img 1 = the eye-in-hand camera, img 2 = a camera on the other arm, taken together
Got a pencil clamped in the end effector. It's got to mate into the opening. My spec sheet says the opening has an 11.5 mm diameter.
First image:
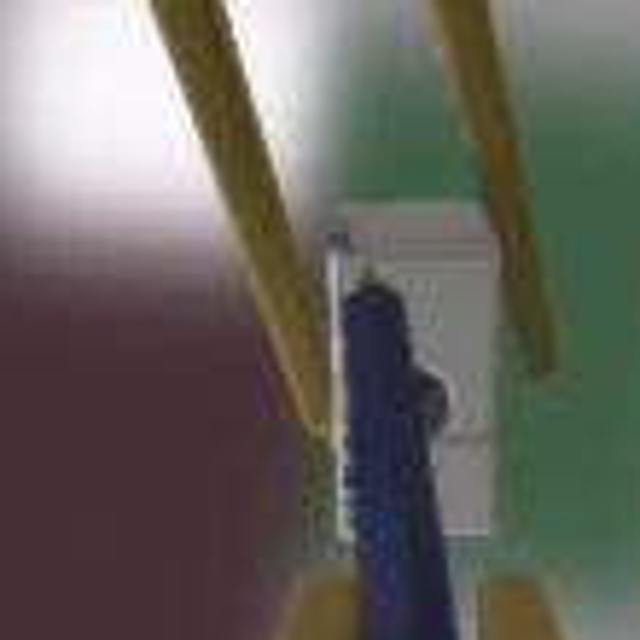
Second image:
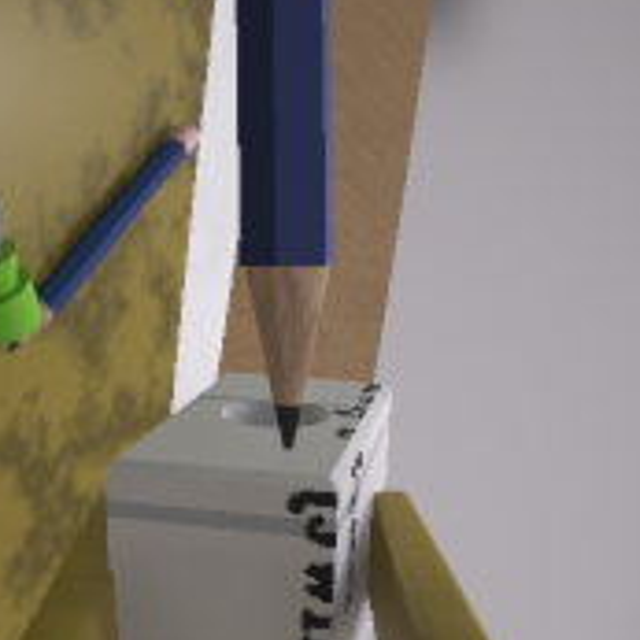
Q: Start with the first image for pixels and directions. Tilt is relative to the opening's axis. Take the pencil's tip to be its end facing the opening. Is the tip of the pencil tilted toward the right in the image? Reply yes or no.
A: no
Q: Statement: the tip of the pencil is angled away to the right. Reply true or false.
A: false
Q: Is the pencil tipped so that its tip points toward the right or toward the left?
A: Its tip points toward the left.
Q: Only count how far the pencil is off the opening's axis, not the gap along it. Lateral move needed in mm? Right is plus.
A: 6.2 mm
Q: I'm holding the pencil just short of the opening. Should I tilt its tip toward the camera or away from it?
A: Away from the camera.
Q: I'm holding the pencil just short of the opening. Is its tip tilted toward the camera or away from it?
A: Toward the camera.
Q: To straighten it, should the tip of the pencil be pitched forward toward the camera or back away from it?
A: The tip should be pitched back away from the camera.
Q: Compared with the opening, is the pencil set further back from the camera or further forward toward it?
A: Further forward
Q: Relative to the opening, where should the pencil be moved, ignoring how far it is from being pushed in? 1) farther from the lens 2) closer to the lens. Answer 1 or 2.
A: 1
